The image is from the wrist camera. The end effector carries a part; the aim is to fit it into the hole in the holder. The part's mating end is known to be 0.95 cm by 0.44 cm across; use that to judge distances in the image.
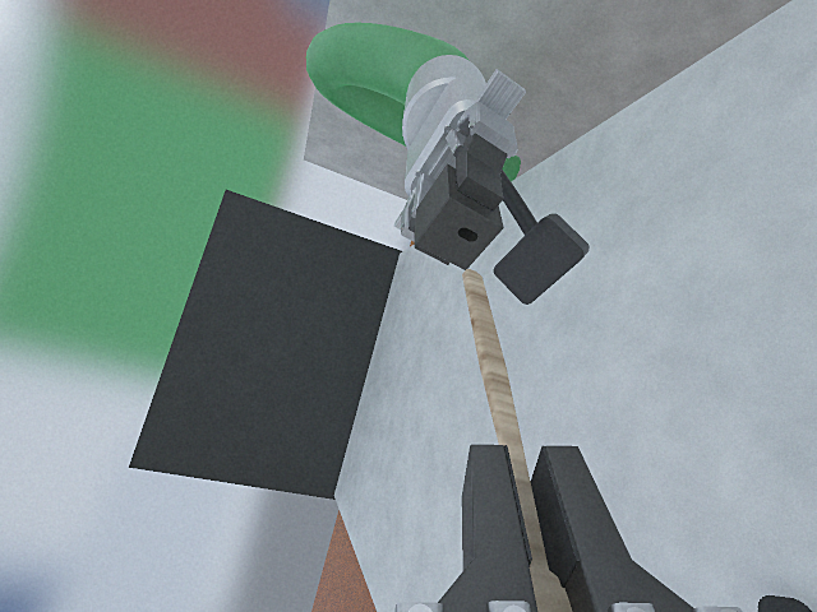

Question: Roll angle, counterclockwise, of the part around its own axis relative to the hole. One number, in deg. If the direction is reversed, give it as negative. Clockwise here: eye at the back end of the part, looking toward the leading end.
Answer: 8
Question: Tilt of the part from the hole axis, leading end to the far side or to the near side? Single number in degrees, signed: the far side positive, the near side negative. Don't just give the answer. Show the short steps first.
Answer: Leading end at (471, 272)
50 mm back along its center line: (488, 345)
If it were straight, that would be at (481, 360)
The difference has a component of 12.6 px to the near side
At about 1.83 px/mm, that's 12.6 / 1.83 = 6.9 mm
Its back end leans asin(6.9 / 50) = 8° that way, so its leading end points to the far side
So: 8
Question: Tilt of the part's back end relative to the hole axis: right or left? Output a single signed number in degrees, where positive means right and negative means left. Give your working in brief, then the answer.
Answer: Leading end at (471, 272)
50 mm back along its center line: (488, 345)
If it were straight, that would be at (481, 360)
The difference has a component of 8.4 px right
At about 2.88 px/mm, that's 8.4 / 2.88 = 2.9 mm
Its back end leans asin(2.9 / 50) = 3° that way, so its leading end points left
So: 3
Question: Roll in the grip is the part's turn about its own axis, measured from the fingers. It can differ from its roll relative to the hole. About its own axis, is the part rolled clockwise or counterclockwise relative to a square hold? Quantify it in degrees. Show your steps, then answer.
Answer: Across its leading end, its midline runs from (465, 270) to (477, 274)
Square in the fingers, that would run from (465, 272) to (477, 272)
So it's rolled about 21° clockwise
So: clockwise, 21 degrees
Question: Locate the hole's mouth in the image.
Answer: (467, 234)
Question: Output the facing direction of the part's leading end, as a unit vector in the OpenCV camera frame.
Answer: [0.01, -0.57, 0.82]
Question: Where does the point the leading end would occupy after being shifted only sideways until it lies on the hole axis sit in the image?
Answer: (472, 272)
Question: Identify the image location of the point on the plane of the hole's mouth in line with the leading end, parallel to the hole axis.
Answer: (467, 234)
